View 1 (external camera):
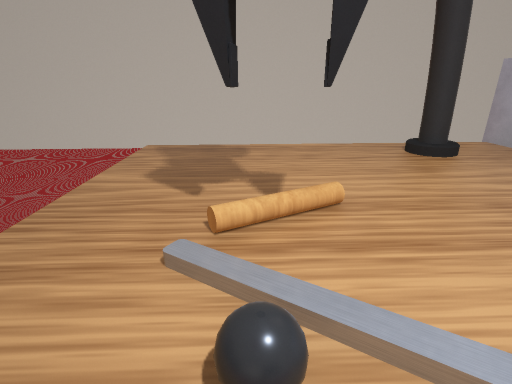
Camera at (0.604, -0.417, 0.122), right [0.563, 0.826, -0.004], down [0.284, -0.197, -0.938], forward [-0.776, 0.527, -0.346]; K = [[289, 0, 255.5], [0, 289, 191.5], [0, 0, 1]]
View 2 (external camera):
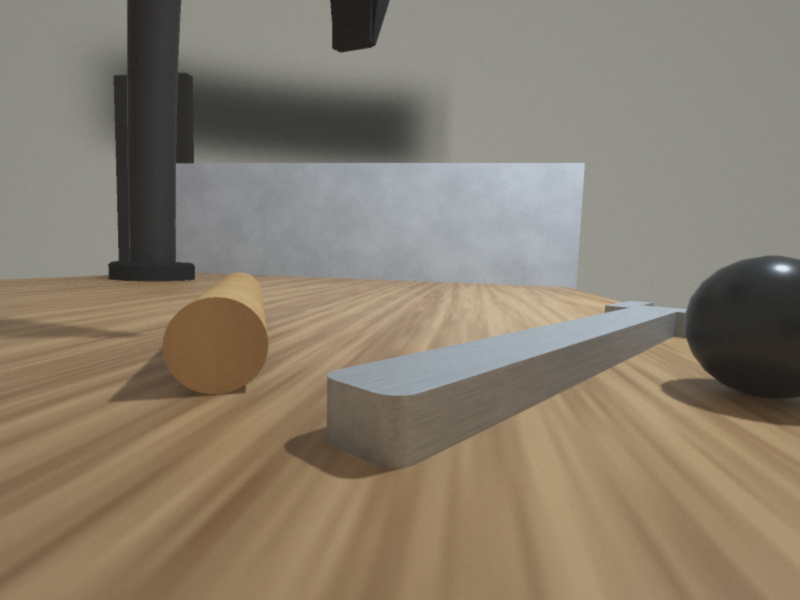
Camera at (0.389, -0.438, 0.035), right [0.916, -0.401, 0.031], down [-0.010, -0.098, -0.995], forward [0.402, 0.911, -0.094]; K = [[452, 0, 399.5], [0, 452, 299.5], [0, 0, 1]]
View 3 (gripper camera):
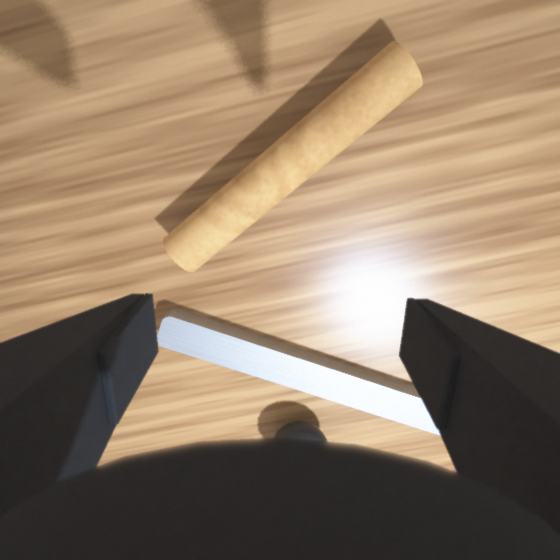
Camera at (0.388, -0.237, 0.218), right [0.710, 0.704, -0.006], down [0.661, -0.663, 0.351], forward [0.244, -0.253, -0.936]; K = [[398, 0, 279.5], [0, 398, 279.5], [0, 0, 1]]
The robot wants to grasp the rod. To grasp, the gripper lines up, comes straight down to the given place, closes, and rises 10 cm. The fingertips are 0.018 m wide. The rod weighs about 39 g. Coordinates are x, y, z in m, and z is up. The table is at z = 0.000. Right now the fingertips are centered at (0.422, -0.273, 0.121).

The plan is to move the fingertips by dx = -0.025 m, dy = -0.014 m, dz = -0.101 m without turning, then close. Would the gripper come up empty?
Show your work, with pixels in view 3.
Open fingertips: (159, 218) and (293, 220)
Their height above the table: 0.020 m
Way in: clear.
The fingers overlap it by 0.004 m from their tips.
They meet a corner or a slope.
That's too steep for friction to hold.
Answer: Yes.

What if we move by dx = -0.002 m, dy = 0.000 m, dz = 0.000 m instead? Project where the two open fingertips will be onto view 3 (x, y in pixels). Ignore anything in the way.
(151, 319) and (398, 323)
